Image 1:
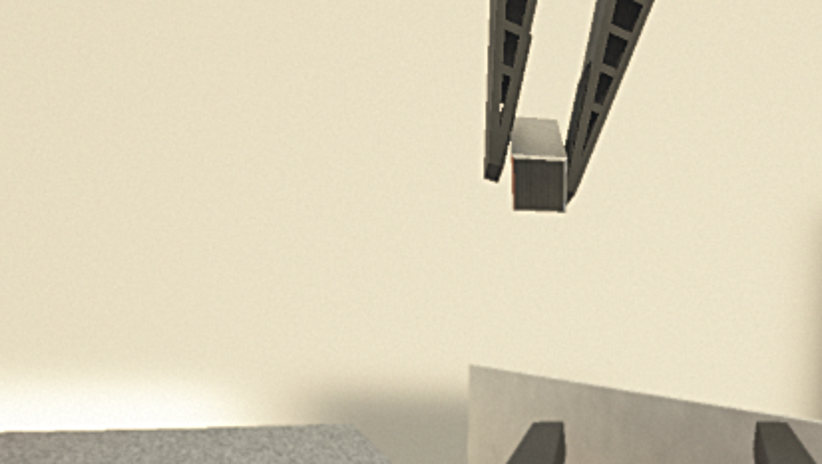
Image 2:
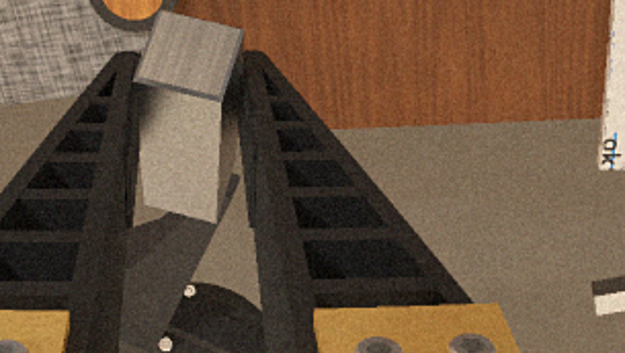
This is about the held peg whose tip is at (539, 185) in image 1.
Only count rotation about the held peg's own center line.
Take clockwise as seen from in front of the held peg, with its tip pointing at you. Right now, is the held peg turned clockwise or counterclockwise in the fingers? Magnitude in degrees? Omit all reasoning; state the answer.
counterclockwise, 17°
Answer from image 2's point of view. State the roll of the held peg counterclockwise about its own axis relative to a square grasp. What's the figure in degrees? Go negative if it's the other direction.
-17
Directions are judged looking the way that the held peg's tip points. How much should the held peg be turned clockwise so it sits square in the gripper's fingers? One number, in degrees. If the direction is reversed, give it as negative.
-17
